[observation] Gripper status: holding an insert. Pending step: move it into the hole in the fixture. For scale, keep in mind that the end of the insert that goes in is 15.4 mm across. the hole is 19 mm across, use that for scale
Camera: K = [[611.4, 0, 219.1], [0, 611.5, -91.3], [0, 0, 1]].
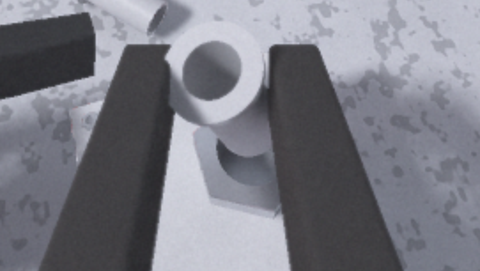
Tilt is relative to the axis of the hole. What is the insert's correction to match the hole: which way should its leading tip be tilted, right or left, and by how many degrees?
Left, 14 degrees

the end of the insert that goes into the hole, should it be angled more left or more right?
left

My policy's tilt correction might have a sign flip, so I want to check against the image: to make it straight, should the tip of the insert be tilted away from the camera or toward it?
The tip should be tilted toward the camera.

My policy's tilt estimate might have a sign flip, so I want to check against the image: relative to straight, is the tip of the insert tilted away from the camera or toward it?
The tip is tilted away from the camera.

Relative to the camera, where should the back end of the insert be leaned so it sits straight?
Away from the camera

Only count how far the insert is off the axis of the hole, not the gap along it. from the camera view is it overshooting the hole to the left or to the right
to the left
